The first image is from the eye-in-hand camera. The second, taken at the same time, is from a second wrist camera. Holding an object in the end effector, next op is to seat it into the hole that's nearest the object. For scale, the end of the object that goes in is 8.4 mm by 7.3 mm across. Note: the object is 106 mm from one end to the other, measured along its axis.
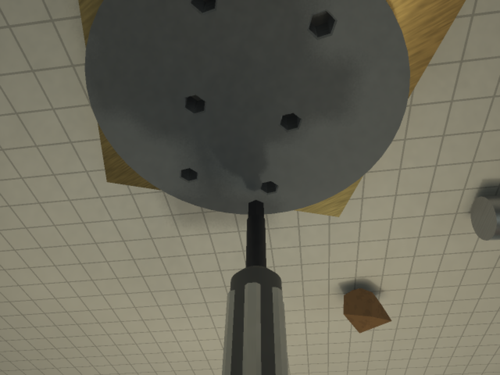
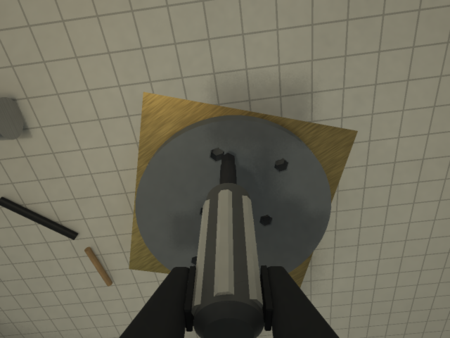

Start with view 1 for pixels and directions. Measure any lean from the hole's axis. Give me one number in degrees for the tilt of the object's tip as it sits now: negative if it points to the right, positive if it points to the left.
+2°
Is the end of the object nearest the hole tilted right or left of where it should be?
left
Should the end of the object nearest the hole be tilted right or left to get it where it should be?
right
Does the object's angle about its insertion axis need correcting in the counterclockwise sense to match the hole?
No.
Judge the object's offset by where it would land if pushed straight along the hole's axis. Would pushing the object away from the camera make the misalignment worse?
Yes
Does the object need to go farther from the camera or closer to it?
Closer to the camera, by 1.5 mm.
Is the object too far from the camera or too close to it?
Too far from the camera, by 1.5 mm.
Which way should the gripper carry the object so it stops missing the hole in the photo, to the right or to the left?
It should carry it to the right.
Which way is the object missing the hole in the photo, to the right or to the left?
It's missing it to the left.
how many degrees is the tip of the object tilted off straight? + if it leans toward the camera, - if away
-4°
